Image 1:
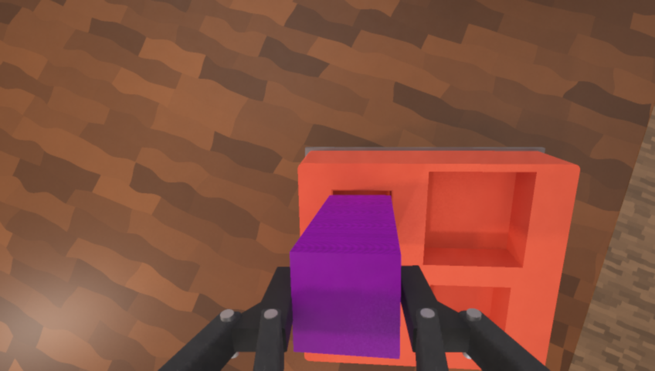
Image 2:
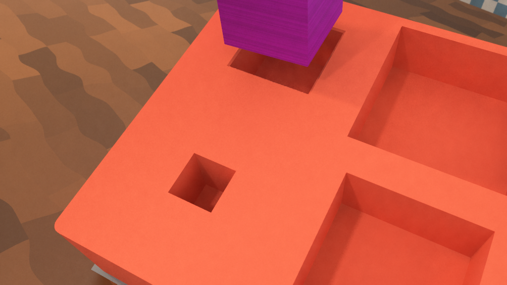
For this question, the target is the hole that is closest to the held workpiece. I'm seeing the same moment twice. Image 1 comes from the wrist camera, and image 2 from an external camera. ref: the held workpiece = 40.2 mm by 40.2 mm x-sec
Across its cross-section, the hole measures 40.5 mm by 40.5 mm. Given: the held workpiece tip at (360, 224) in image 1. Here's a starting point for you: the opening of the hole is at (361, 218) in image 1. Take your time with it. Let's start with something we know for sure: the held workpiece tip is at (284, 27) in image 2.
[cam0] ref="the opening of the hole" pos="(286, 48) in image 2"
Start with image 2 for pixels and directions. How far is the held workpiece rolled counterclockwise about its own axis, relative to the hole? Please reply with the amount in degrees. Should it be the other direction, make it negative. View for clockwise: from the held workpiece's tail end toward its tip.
1
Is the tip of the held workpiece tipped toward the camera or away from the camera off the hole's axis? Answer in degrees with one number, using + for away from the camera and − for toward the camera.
-7
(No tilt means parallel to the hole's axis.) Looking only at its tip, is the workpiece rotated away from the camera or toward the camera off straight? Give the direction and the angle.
Toward the camera, 7°
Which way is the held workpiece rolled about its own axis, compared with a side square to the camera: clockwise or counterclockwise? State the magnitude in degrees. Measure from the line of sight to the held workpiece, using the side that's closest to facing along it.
27° clockwise
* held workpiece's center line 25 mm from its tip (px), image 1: (357, 236)
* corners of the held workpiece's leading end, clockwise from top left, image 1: (329, 195), (390, 195), (390, 254), (330, 252)
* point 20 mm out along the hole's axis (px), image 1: (361, 229)
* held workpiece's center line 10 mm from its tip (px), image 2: (283, 9)
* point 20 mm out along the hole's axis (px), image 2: (285, 16)
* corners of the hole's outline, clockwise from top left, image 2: (268, 9), (343, 31), (308, 92), (229, 64)
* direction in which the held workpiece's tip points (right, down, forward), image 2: [0.09, 0.62, 0.78]
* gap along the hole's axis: 12 mm
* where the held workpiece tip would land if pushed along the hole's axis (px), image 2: (285, 46)
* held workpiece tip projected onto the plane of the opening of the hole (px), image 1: (359, 218)
